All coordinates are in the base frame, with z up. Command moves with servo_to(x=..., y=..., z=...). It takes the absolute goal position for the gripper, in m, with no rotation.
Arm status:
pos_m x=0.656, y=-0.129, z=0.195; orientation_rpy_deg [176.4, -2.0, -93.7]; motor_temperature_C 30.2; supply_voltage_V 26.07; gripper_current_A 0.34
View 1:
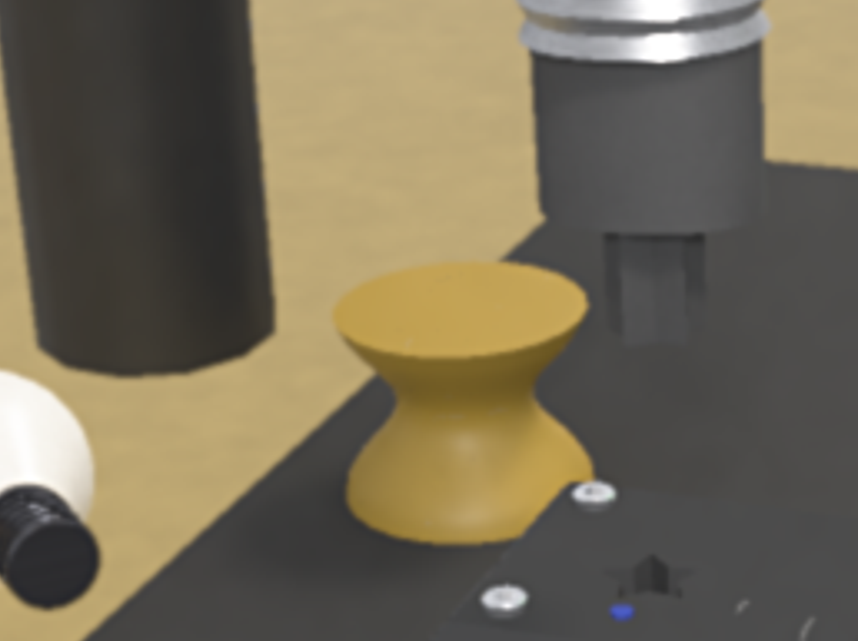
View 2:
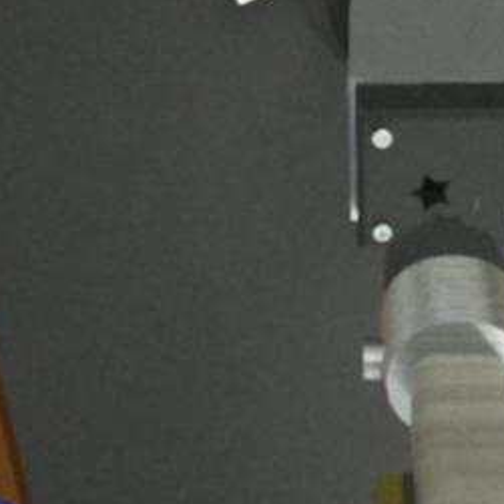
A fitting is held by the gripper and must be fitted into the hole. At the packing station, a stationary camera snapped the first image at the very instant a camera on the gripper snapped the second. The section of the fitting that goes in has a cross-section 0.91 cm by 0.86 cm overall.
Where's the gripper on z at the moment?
0.195 m
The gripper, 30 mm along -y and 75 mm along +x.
servo_to(x=0.731, y=-0.159, z=0.195)
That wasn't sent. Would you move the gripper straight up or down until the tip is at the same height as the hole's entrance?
servo_to(x=0.656, y=-0.129, z=0.173)
